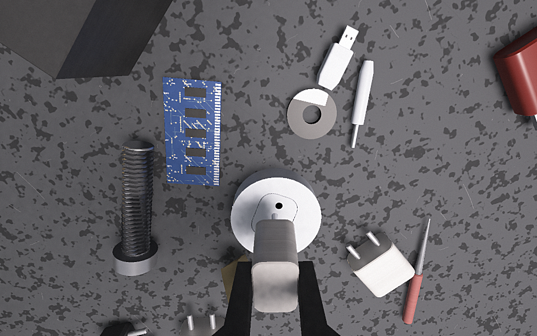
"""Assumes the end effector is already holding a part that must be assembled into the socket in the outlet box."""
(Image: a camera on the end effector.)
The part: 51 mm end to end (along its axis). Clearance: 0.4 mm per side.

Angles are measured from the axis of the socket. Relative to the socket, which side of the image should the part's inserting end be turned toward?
Left
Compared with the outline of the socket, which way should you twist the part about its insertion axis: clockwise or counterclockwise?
Twist it clockwise.
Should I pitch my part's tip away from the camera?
Yes.
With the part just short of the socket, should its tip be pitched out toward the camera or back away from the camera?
Back away from the camera
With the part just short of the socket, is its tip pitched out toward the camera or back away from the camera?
Out toward the camera
